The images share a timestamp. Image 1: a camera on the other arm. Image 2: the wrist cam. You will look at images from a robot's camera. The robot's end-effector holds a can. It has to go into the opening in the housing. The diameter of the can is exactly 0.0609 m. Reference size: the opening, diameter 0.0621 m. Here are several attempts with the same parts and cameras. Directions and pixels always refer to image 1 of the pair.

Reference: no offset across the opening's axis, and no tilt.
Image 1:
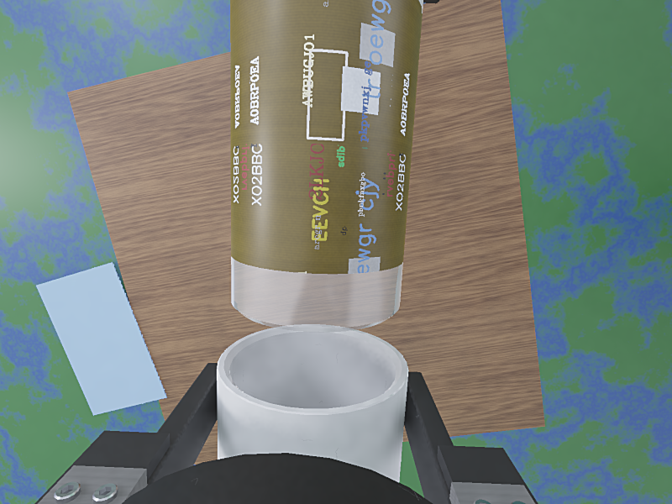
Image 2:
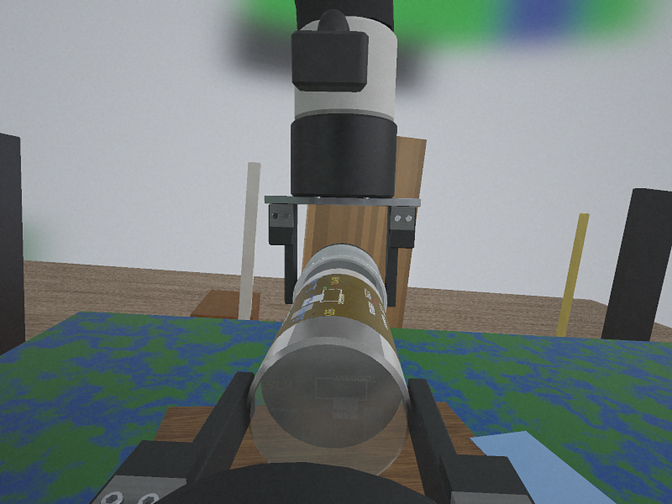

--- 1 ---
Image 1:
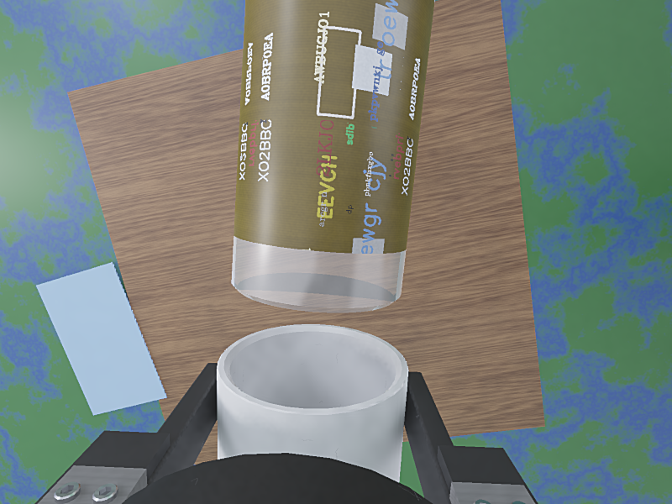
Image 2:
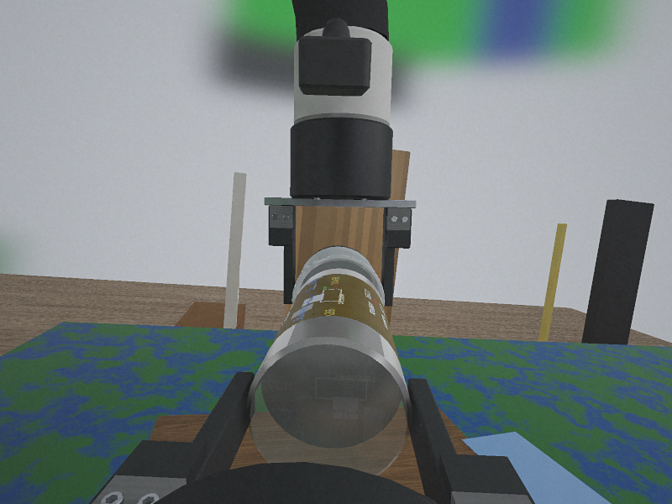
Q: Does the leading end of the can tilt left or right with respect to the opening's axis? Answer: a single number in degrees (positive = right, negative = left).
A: -3

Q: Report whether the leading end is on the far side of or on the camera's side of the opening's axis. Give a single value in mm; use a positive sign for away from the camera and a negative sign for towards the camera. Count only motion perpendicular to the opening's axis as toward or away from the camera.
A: -0.3
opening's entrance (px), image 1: (314, 357)
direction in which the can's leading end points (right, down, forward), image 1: [-0.09, 0.99, 0.13]
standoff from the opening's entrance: 27.2 mm
